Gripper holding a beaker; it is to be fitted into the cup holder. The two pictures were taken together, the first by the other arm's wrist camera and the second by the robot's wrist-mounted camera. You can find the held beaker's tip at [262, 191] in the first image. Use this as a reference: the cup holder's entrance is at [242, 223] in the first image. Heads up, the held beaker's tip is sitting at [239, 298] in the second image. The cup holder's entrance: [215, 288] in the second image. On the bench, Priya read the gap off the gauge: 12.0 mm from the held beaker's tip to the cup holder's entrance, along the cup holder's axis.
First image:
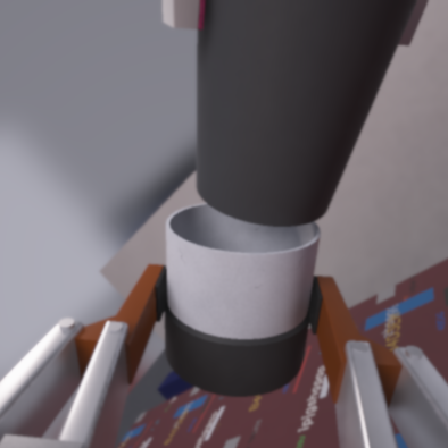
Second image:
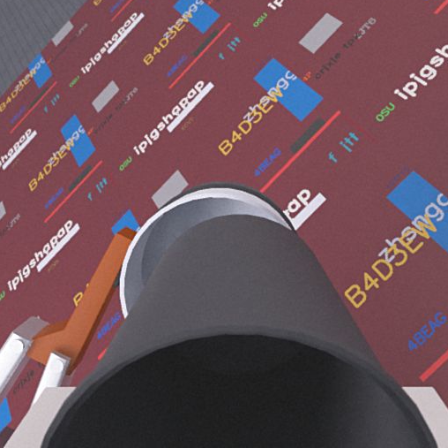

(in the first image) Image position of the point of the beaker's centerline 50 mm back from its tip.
[292, 42]
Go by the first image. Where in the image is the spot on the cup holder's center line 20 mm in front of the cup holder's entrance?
[246, 171]
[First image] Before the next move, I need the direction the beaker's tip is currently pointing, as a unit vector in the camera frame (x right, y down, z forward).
[-0.11, 0.79, 0.61]
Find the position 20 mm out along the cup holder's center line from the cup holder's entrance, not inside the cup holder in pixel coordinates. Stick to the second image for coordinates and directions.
[212, 304]
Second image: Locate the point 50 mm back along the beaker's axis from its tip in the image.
[239, 401]
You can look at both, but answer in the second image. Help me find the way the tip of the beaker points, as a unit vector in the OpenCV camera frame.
[0.00, -0.24, 0.97]
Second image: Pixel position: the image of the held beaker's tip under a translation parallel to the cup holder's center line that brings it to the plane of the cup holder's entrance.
[239, 289]
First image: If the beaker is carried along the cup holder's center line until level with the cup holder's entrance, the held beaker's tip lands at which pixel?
[259, 221]
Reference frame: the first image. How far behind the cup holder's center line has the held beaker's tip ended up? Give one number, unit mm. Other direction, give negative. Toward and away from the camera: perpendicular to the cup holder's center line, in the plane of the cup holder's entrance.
3.3
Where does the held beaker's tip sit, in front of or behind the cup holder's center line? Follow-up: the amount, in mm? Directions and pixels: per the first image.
Behind, 3.3 mm
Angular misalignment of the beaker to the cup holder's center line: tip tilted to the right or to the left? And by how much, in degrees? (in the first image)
Left, 5.7°
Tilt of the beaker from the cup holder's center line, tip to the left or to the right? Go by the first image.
Left
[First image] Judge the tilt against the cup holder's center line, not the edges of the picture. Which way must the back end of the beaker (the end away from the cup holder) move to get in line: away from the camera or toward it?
Away from the camera
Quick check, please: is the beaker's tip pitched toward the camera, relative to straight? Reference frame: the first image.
No
